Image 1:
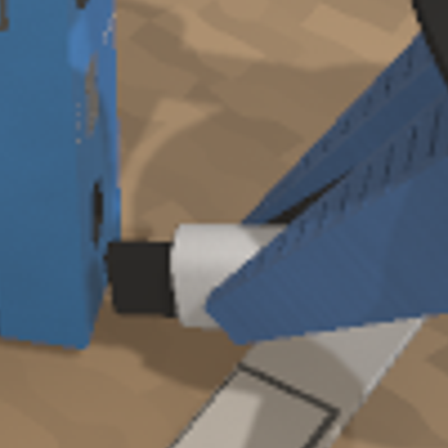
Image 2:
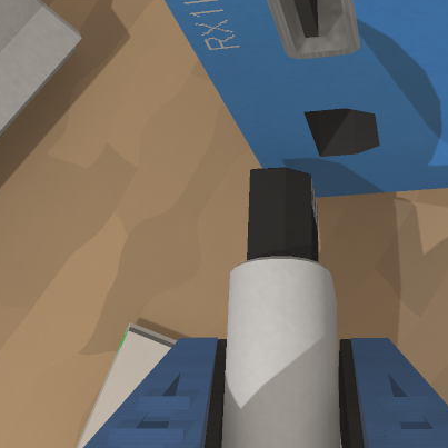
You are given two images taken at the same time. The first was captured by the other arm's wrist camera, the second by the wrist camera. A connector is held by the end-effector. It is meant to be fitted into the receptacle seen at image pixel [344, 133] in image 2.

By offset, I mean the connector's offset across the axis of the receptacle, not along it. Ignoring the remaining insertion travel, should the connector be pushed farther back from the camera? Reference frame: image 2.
No.
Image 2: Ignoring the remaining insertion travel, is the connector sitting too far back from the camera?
Yes.
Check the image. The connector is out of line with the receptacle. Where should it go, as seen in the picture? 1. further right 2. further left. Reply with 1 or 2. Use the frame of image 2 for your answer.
1
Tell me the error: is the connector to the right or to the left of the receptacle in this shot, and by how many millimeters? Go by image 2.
To the left, 8 millimeters
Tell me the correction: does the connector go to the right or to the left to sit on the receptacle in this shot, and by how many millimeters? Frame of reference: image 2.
To the right, 8 millimeters
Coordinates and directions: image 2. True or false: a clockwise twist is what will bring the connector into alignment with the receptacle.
False
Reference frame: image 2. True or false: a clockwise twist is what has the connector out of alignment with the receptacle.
True
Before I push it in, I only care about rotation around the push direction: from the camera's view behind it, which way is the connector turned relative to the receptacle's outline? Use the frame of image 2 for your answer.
Clockwise
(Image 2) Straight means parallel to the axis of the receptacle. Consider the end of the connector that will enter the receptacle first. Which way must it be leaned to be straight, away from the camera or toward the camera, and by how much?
Toward the camera, 8°
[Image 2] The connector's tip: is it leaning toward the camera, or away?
away
